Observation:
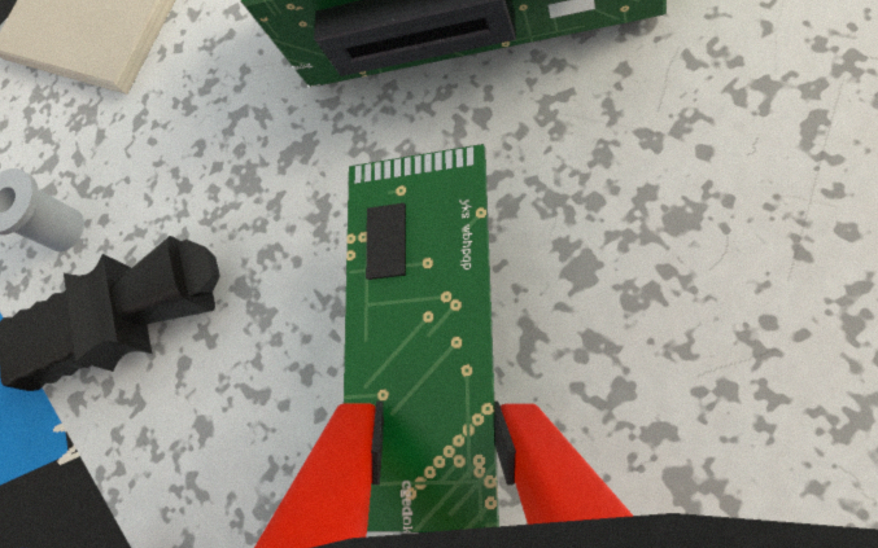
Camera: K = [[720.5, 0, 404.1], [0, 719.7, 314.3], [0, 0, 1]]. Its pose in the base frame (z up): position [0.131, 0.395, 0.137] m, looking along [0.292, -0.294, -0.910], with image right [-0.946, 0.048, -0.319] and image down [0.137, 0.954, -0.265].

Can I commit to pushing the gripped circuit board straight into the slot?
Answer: Yes. It's lined up and straight, so push it straight in.

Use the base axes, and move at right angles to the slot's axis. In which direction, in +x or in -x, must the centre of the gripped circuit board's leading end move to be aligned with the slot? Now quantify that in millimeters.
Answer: 0 mm

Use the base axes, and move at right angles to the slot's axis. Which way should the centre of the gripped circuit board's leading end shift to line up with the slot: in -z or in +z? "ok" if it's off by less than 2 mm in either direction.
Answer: ok

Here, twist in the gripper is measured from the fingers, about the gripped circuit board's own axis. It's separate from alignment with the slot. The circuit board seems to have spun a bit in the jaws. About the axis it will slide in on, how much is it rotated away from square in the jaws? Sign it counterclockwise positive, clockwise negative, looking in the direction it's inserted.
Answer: 19°

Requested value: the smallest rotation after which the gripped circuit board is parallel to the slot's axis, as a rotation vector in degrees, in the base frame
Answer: [0, 0, 0]

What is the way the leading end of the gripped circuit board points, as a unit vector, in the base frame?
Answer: [-0.05, -1.00, 0.00]

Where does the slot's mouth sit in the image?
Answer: (415, 40)

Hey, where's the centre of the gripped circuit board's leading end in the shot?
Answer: (415, 156)

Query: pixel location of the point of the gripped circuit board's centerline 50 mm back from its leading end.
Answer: (417, 422)

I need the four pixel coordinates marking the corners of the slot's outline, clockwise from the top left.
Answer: (345, 49), (484, 19), (488, 31), (352, 60)

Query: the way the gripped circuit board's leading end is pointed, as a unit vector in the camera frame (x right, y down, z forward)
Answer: [0.00, -0.96, 0.28]

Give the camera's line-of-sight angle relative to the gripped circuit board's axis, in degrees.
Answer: 61°

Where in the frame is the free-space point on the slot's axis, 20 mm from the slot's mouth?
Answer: (415, 130)

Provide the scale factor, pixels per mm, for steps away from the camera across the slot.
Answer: 3.2

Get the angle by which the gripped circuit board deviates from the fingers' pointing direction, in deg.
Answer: 60°

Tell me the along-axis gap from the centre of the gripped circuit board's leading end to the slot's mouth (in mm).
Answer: 26 mm

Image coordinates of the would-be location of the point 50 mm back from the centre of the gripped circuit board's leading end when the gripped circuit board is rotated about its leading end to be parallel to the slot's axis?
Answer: (416, 422)

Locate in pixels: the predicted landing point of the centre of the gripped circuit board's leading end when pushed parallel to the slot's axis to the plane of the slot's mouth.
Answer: (414, 41)
